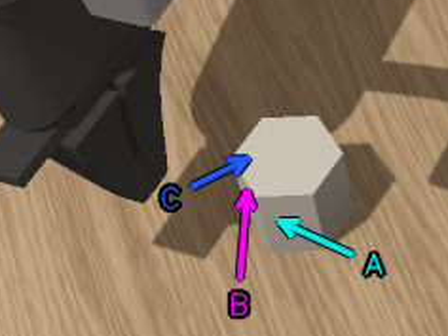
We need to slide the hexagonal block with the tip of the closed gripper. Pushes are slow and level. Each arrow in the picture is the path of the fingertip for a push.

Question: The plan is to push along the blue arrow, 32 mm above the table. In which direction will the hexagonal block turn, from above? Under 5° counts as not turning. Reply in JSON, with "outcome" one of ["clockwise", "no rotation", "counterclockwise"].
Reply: {"outcome": "clockwise"}

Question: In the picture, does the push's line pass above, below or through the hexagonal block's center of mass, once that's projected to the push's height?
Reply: Above it

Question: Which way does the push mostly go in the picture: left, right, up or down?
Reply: right

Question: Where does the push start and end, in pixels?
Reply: From [193, 186] to [246, 159]
